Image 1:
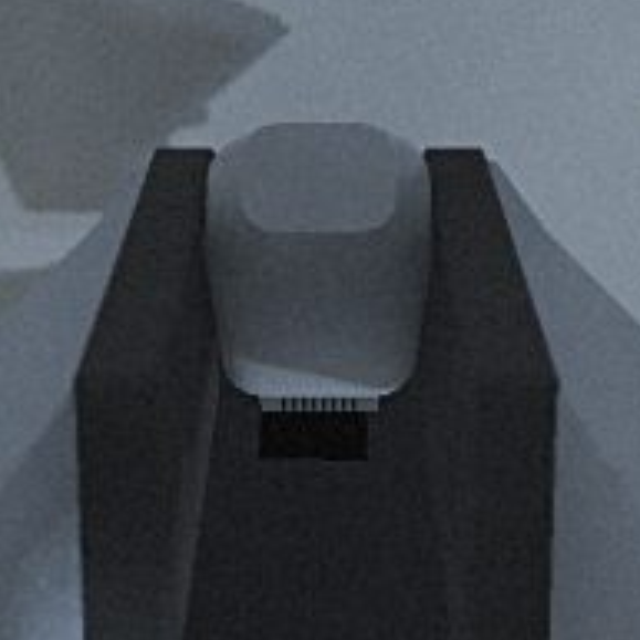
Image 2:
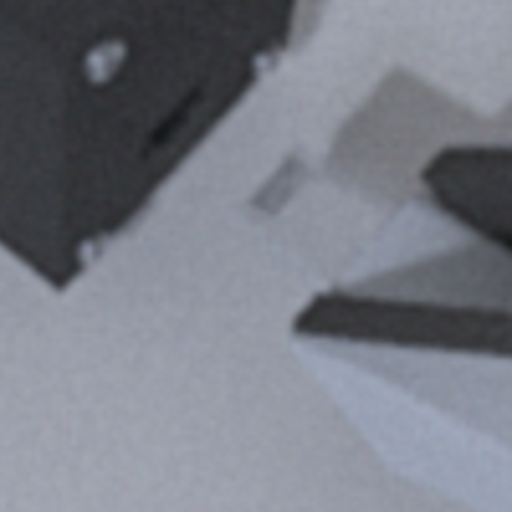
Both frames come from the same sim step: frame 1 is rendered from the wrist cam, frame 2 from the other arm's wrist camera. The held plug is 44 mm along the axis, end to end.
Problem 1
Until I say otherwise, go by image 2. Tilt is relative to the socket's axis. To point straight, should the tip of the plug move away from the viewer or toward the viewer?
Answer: toward

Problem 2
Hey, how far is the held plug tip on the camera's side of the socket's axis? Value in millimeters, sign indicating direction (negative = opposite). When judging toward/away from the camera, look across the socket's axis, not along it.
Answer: 1

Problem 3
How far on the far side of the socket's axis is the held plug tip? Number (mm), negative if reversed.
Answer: -1

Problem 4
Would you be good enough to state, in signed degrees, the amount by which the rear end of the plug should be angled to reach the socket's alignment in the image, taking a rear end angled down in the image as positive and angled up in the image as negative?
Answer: +2°

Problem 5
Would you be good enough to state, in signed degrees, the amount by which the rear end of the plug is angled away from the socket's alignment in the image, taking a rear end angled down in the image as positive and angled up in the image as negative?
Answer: -2°
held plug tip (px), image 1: [319, 379]
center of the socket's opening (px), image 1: [313, 429]
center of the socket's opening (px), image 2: [176, 116]
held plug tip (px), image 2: [267, 189]
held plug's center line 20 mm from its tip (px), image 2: [406, 286]
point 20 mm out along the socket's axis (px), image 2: [309, 218]
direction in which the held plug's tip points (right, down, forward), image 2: [-0.77, -0.52, 0.36]
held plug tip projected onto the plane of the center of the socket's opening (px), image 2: [172, 116]
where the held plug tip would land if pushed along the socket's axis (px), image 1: [320, 439]
